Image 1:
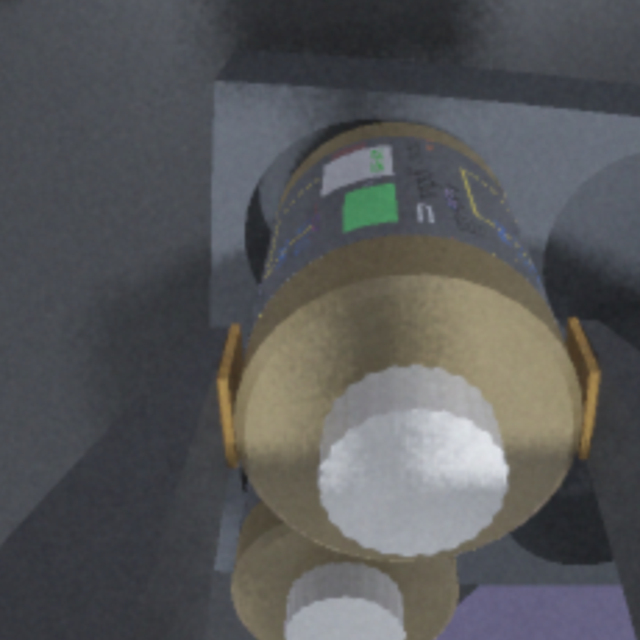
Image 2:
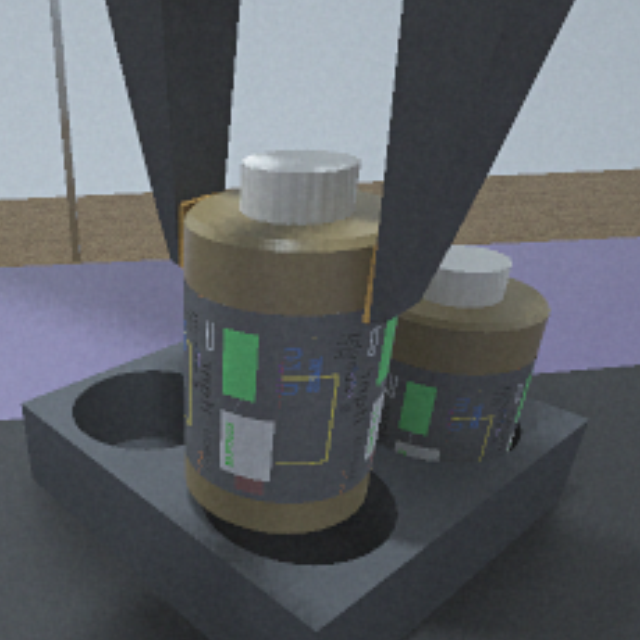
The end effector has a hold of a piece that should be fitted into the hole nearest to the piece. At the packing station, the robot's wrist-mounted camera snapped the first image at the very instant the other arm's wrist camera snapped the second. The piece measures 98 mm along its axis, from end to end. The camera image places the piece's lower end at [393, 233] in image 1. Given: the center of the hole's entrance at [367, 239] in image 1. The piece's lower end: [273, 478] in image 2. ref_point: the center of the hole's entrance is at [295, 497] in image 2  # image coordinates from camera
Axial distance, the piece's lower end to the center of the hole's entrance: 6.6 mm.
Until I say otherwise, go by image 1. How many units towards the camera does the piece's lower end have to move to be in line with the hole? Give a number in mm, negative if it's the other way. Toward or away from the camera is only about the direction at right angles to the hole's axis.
-4.0

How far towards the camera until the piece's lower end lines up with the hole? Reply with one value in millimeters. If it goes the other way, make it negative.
-4.0
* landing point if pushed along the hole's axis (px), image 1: [392, 223]
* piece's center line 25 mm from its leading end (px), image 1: [396, 277]
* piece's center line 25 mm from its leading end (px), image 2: [278, 412]
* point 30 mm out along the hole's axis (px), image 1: [368, 292]
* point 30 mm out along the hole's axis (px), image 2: [304, 419]
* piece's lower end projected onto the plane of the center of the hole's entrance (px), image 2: [272, 494]
